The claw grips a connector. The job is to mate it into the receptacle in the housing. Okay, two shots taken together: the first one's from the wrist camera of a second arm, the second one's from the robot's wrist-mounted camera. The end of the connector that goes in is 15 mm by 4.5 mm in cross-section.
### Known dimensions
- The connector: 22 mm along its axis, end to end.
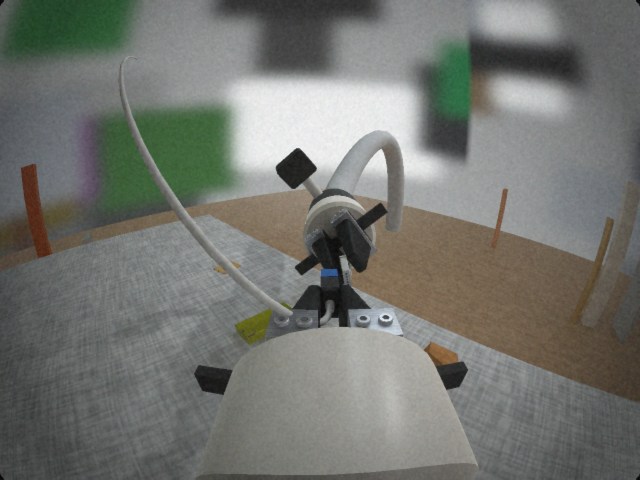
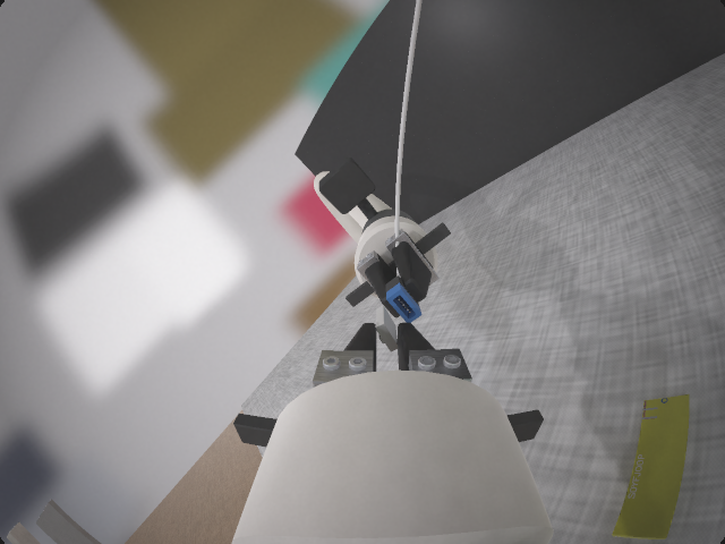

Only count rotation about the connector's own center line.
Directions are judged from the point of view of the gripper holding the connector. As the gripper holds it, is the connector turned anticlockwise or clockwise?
Anticlockwise

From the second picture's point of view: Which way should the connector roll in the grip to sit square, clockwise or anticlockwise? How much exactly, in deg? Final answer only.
Clockwise, 28°

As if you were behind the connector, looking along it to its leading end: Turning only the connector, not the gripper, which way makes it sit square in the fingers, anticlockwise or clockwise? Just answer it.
Clockwise

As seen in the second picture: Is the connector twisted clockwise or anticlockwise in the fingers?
Anticlockwise
